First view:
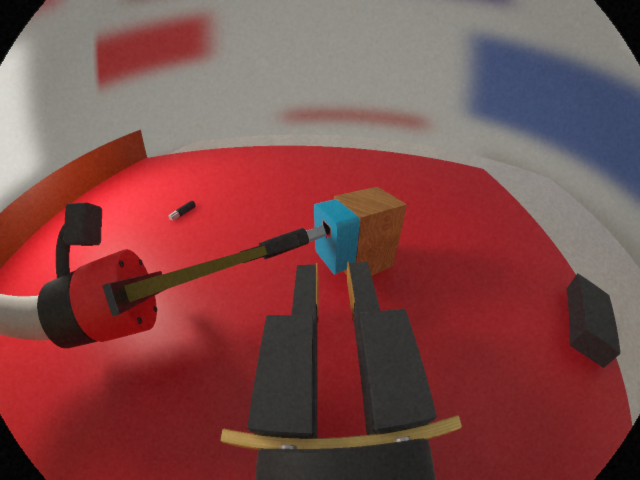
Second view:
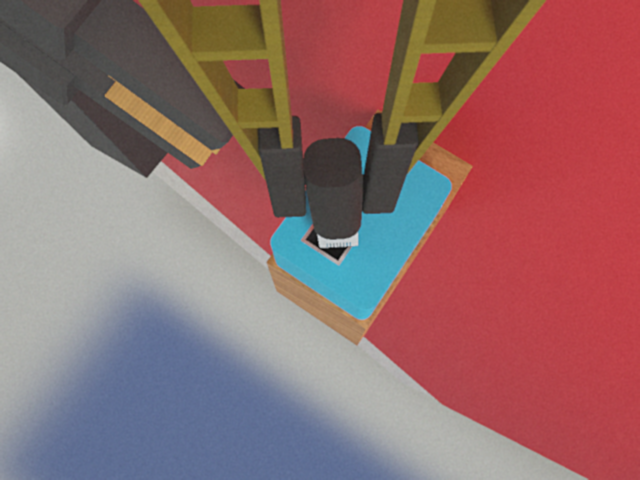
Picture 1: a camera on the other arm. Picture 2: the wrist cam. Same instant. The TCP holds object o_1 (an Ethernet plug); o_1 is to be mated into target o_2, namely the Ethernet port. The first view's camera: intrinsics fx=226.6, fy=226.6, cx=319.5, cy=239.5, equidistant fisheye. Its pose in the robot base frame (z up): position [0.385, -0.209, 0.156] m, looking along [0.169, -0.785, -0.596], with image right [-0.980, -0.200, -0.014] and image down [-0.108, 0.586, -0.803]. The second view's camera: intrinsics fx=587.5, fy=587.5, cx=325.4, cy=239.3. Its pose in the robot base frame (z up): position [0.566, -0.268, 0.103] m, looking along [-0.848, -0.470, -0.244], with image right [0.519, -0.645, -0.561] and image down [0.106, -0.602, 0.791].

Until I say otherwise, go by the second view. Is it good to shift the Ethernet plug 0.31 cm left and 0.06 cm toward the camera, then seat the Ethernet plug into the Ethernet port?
No. Swing the Ethernet plug's tail end 3 degrees right and 2 degrees toward the camera, pivoting on its tip. Turn it 37 degrees clockwise, as seen from its tail end. Then make that move, and slide it straight in.
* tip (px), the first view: (321, 230)
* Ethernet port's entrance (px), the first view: (326, 228)
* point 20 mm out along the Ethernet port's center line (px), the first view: (303, 235)
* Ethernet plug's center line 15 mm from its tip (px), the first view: (304, 235)
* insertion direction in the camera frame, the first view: [0.89, -0.28, 0.35]
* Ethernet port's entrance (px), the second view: (328, 241)
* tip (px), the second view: (338, 236)
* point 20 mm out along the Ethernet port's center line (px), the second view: (328, 220)
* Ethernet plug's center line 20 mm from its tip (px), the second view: (336, 212)
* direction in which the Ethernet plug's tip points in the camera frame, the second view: [0.05, 0.33, 0.94]
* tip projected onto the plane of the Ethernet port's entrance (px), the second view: (338, 239)
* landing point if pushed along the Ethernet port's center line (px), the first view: (325, 228)
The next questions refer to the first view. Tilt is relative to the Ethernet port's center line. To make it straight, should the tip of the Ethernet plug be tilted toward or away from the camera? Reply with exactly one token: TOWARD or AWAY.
TOWARD
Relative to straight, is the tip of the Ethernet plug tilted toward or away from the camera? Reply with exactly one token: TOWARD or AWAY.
AWAY
